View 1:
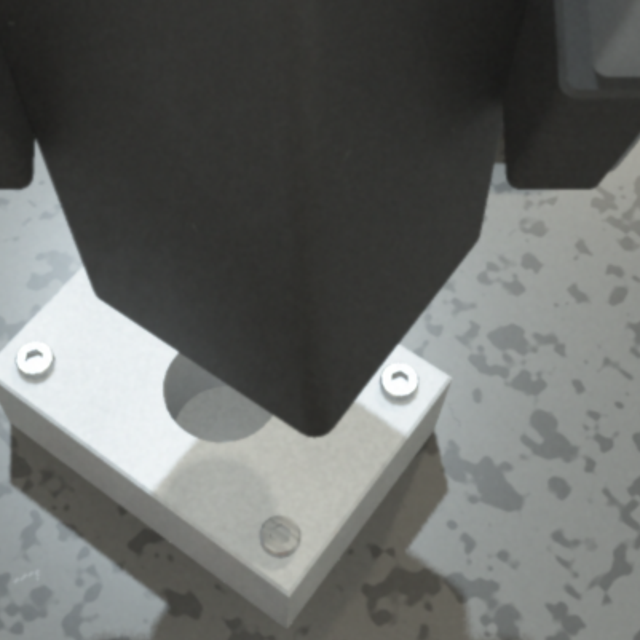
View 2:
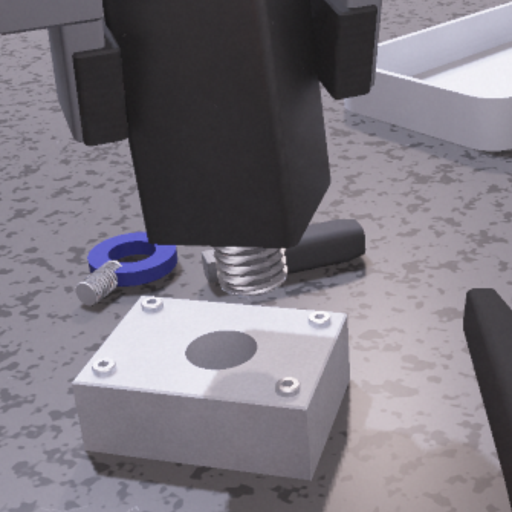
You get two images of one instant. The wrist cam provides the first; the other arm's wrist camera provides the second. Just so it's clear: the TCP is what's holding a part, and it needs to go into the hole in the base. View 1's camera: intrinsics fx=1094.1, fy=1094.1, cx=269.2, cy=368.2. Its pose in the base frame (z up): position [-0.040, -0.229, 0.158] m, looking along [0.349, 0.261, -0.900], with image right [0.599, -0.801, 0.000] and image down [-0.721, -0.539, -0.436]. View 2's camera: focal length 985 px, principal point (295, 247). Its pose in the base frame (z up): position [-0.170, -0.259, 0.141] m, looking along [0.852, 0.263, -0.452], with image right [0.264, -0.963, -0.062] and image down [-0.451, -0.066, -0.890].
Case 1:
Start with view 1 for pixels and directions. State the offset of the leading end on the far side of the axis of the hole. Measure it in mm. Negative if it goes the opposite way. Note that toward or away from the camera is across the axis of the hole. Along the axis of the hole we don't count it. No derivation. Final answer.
0.8
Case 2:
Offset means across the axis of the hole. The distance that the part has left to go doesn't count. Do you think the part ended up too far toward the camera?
No
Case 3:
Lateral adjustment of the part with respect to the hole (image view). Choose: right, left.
Left
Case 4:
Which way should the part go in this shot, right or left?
It should go left.
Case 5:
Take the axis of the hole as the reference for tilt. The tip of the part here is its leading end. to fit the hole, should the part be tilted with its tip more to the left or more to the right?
left
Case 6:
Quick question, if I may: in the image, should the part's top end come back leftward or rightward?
It should come back 3° rightward.
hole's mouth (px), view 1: (222, 387)
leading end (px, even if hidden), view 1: (292, 330)
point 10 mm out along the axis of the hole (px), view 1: (219, 355)
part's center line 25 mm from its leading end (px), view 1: (283, 221)
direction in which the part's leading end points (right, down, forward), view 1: [0.05, 0.43, 0.90]
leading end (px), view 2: (253, 279)
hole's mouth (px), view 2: (221, 349)
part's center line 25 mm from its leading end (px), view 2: (238, 179)
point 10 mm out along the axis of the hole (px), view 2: (217, 311)
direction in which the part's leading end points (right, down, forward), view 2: [0.11, 0.88, 0.47]
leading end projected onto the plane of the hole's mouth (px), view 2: (258, 337)
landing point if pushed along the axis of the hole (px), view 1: (290, 380)
